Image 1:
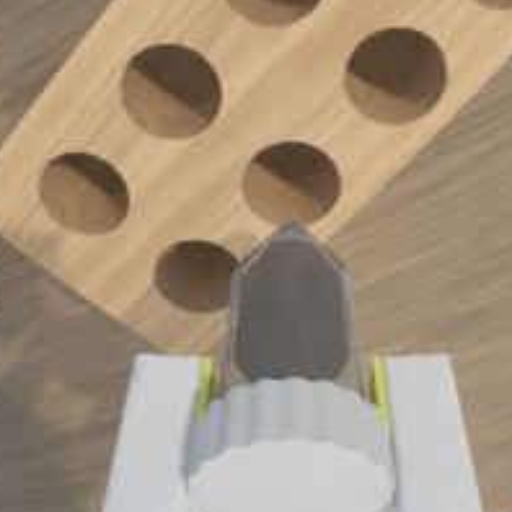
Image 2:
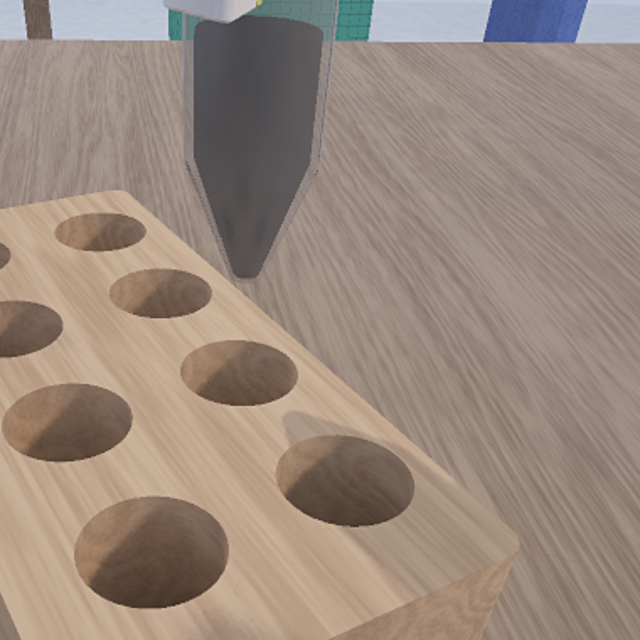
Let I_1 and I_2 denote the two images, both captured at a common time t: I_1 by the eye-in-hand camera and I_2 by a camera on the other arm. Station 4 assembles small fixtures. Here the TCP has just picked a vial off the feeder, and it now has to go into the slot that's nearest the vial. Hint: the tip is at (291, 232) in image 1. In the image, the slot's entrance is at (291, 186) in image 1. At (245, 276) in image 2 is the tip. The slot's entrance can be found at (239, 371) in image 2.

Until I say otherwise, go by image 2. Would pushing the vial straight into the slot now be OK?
Yes. It's lined up and straight, so push it straight in.
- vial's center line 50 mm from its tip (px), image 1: (291, 389)
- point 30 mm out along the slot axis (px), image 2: (246, 233)
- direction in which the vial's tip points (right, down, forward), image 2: [-0.03, 0.73, 0.68]
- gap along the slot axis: 21.5 mm
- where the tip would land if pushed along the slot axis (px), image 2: (240, 371)
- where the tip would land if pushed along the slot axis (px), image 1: (291, 186)
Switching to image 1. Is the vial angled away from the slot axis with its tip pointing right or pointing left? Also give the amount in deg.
0°
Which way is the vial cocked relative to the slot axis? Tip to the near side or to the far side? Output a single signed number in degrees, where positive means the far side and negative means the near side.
0
